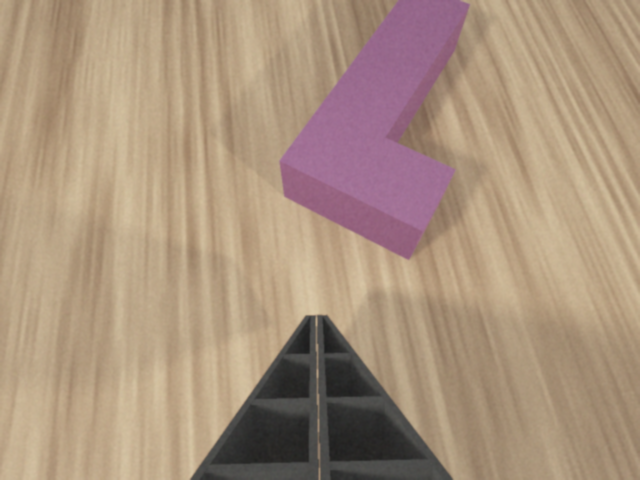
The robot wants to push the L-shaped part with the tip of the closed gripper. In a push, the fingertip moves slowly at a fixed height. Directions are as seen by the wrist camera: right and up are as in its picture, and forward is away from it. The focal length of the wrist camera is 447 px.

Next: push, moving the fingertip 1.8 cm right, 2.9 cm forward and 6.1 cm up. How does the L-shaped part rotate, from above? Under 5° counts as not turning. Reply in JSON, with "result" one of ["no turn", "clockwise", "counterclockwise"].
{"result": "no turn"}
